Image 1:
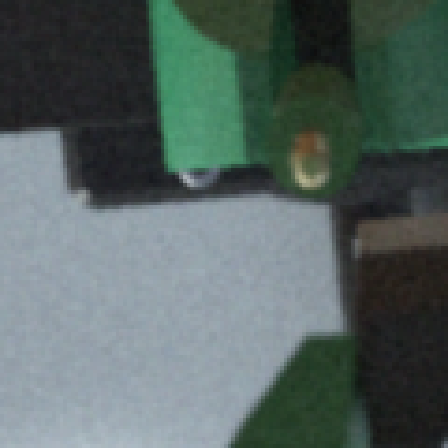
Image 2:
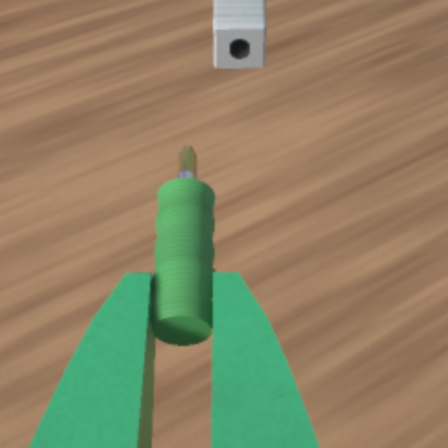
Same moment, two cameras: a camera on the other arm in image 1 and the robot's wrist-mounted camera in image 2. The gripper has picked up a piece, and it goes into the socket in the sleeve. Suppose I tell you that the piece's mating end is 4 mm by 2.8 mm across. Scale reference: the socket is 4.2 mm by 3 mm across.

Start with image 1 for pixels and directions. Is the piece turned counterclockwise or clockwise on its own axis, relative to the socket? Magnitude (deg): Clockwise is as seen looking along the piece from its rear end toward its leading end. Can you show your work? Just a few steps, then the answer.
Across its leading end, its midline runs from x=300, y=167 to x=319, y=166
Matched to the socket, that would run from x=300, y=167 to x=319, y=166
So it's rolled about 0°
Answer: 0°
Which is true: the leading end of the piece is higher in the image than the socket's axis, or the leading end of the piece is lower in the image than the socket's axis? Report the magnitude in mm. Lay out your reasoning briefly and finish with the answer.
Leading end at x=310, y=167, socket at x=414, y=274
Gap along the axis ≈ 14.1 mm
Pushed straight in, it lands at x=304, y=206
Its miss has a component of 70.5 px up in the image
Scale that way ≈ 13.26 px/mm
Offset = 70.5 / 13.26 = 5.3 mm
Answer: 5.3 mm higher
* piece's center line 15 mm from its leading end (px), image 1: x=315, y=133
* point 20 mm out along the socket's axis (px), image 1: x=408, y=212
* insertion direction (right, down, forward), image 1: [0.09, 0.17, -0.98]
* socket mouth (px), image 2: x=239, y=49
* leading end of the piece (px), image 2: x=187, y=149
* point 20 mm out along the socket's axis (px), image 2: x=241, y=156
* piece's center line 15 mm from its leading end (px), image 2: x=185, y=238
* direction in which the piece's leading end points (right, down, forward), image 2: [-0.01, -0.79, 0.61]
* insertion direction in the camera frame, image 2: [-0.01, -0.79, 0.61]
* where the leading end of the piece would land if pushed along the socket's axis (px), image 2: x=190, y=76
